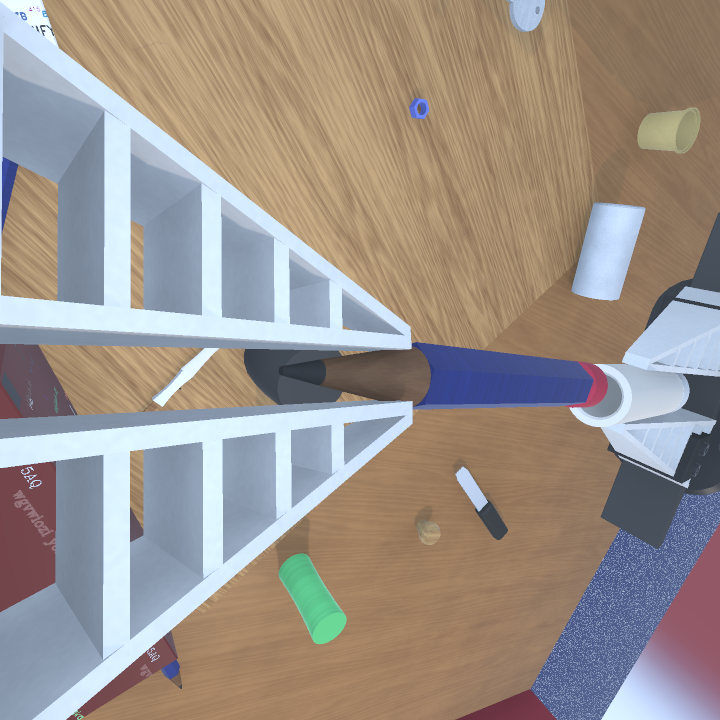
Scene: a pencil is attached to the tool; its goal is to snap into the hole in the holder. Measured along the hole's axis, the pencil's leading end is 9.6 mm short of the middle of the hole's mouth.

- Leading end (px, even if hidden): (585,384)
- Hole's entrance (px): (597,395)
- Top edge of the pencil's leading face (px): (583,366)
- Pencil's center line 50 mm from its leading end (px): (463,379)
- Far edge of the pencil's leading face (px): (567,386)
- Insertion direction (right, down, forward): [0.74, 0.01, 0.67]
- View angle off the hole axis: 21°
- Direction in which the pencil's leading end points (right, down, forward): [0.74, 0.05, 0.67]
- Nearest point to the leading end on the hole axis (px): (581,396)
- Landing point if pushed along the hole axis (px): (601,383)
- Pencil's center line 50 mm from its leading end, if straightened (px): (463,391)
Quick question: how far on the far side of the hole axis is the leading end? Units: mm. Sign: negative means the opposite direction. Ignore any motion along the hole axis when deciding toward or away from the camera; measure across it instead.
-1.4
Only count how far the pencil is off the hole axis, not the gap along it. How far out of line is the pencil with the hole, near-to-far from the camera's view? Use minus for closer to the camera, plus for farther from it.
-1.4 mm
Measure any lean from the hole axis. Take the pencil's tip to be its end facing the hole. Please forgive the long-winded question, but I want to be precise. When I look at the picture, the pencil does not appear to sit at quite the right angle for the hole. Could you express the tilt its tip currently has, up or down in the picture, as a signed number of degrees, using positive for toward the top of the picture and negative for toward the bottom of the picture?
-2°
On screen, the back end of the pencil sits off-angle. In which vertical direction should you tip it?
Down
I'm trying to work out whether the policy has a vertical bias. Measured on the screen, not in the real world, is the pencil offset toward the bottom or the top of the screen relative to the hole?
Top
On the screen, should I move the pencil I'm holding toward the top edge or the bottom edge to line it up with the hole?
bottom
